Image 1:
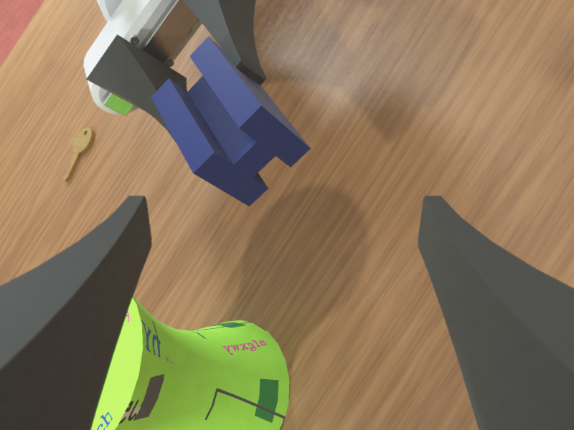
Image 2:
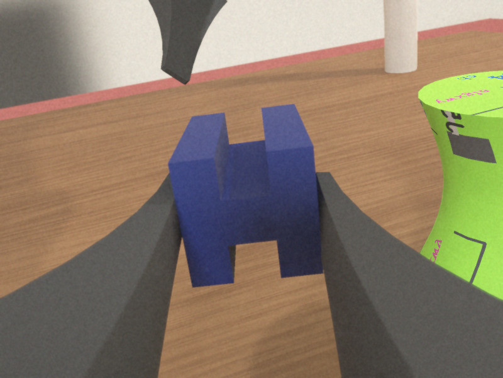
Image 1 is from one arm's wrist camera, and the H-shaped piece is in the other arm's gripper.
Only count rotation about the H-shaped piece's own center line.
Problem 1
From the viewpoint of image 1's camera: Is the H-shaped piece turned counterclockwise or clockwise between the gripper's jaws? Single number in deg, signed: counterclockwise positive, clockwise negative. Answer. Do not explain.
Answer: -7

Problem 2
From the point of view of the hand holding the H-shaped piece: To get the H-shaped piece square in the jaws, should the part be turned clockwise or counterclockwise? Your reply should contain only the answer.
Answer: Clockwise

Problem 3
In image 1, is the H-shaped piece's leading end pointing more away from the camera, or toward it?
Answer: Toward

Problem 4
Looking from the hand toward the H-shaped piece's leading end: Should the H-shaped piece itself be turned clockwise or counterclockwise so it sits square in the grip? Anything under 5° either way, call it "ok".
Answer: Clockwise
